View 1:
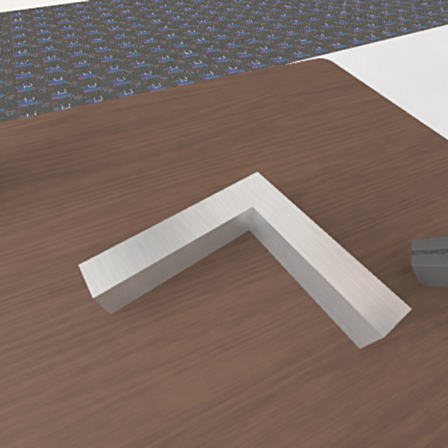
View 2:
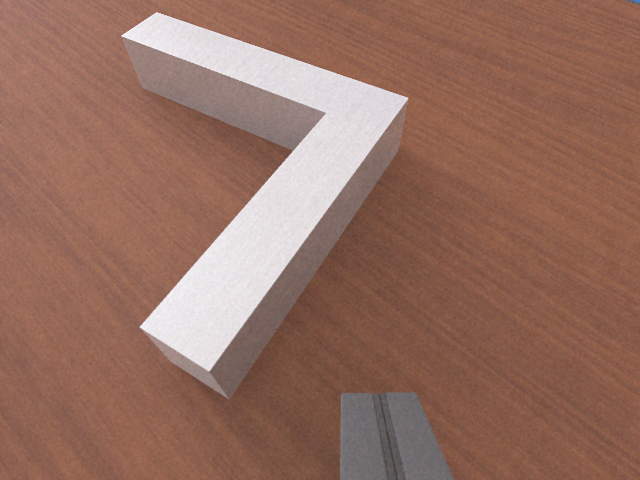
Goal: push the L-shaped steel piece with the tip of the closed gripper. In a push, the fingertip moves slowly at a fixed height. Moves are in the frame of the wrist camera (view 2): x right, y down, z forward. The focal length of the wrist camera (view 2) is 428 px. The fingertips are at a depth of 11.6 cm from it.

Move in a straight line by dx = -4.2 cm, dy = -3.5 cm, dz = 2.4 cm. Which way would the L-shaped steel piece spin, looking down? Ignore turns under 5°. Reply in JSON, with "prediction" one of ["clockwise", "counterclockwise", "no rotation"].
{"prediction": "clockwise"}

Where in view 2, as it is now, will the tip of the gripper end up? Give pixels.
(240, 289)
